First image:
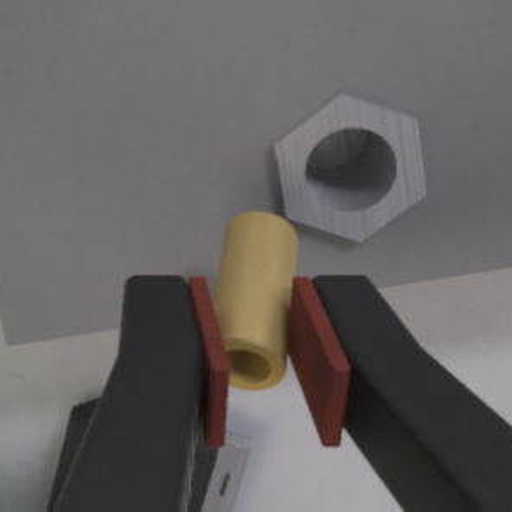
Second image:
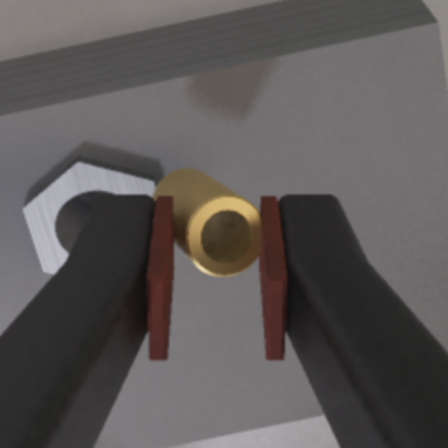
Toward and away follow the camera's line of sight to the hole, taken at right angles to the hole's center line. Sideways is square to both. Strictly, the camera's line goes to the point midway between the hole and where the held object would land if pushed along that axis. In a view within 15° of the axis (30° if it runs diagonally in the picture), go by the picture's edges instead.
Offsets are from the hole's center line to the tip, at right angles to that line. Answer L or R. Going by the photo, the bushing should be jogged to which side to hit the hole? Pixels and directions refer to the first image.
R
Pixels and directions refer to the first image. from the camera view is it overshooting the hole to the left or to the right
to the left
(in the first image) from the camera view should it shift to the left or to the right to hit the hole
to the right
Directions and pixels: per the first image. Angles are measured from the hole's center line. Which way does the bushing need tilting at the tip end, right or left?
Left
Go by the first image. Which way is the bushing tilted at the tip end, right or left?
Right
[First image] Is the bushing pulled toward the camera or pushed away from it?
pushed
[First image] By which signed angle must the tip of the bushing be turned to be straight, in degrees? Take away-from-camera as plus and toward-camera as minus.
+14°
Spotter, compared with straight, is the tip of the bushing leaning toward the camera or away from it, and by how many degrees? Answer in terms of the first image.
Toward the camera, 14°
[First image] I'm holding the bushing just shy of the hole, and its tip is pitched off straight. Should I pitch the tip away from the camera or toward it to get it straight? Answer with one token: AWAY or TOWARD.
AWAY
